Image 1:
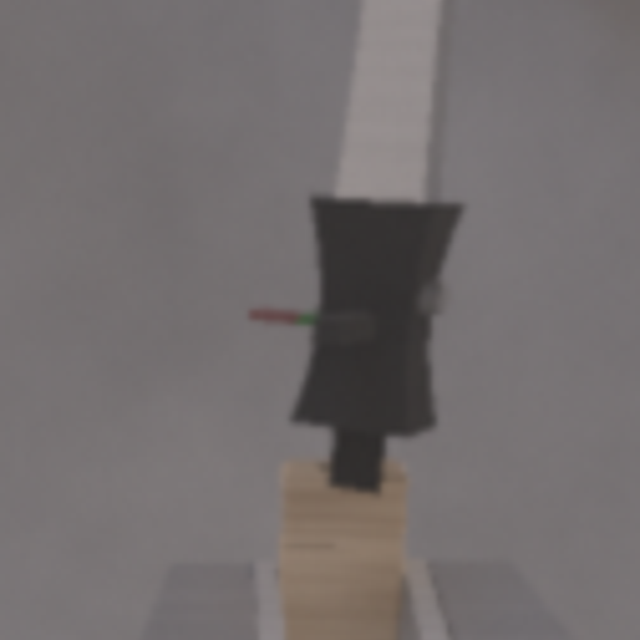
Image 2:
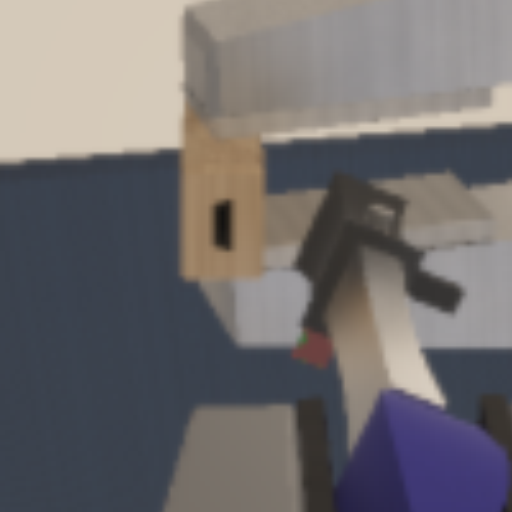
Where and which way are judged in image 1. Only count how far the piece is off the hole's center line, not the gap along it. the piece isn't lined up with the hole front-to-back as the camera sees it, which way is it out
forward, toward the camera

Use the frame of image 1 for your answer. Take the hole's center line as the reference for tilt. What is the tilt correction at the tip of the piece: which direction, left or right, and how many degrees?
Right, 3°

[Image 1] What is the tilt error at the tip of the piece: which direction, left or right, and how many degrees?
Left, 3°

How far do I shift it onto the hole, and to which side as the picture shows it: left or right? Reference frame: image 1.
1.0 mm to the left

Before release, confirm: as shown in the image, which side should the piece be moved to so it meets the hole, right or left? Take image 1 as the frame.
Left

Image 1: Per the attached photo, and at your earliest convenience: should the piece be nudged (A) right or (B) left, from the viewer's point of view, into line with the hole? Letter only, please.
B
